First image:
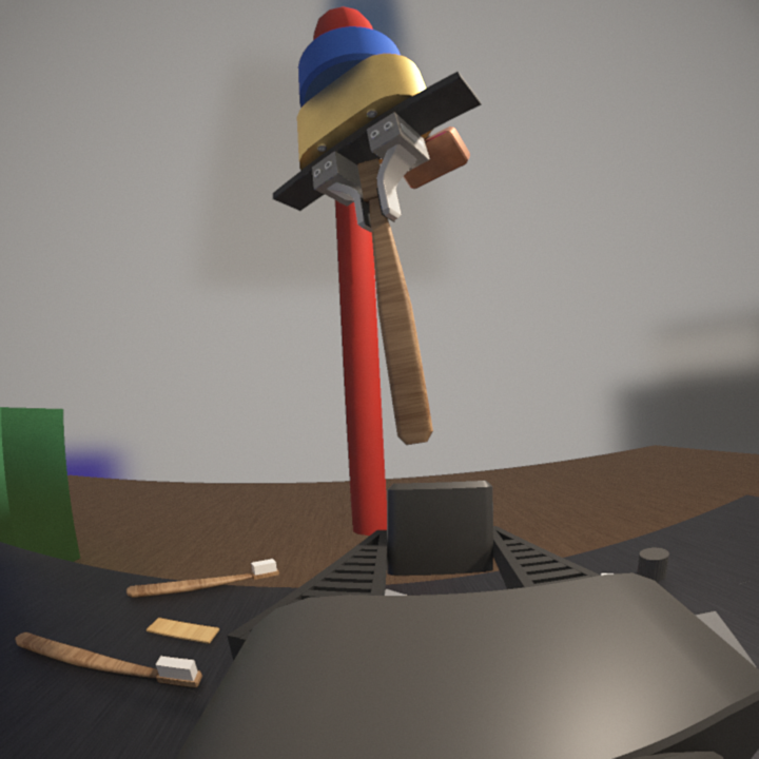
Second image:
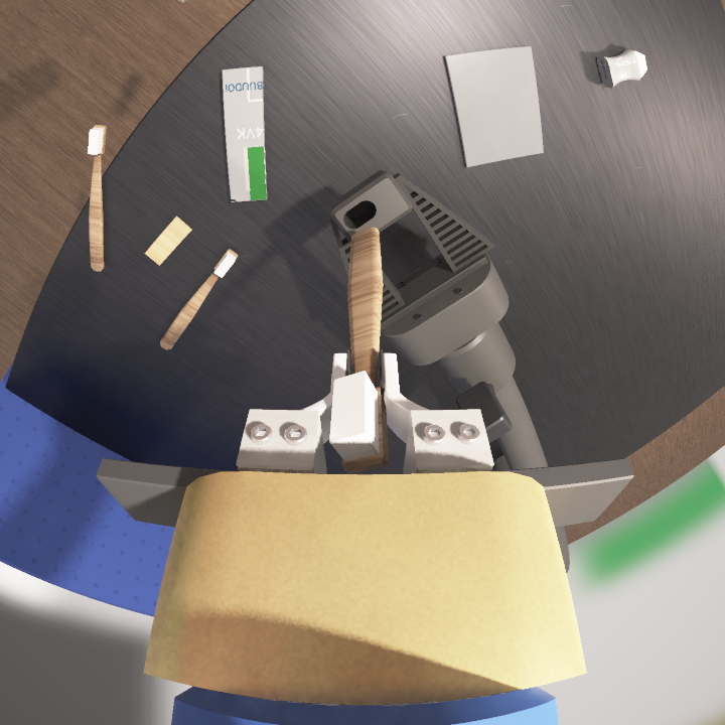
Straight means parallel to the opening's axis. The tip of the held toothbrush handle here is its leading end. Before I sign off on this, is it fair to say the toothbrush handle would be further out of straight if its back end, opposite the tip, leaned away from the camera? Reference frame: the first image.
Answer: No
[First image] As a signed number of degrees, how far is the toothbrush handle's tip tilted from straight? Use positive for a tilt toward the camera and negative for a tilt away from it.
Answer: -8°
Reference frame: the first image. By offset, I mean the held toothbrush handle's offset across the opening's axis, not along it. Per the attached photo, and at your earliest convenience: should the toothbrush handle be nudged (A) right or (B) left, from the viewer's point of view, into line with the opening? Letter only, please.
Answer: A
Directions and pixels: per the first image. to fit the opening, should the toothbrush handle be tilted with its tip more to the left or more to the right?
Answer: left
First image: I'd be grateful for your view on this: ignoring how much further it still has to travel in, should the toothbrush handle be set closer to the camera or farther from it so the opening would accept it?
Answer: farther
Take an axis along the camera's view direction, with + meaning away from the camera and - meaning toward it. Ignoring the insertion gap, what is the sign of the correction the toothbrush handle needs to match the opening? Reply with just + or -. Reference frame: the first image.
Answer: +
